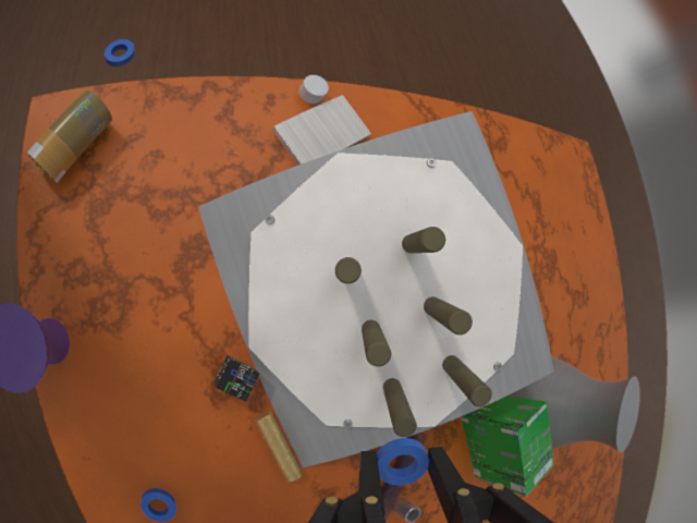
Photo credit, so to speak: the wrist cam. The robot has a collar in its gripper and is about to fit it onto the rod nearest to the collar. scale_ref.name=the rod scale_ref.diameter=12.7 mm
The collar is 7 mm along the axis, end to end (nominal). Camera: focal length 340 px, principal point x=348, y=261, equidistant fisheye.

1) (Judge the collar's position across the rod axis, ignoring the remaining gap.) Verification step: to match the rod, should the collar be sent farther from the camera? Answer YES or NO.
NO
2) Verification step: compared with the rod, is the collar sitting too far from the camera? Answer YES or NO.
YES
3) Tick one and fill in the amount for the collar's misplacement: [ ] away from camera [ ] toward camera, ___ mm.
Away from camera, 12 mm
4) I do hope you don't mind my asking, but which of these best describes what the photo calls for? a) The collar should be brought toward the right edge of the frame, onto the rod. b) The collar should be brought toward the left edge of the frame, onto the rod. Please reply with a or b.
a
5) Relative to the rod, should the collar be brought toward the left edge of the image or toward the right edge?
It should be brought toward the right edge.
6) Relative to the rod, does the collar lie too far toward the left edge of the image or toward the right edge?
It lies too far toward the left edge.
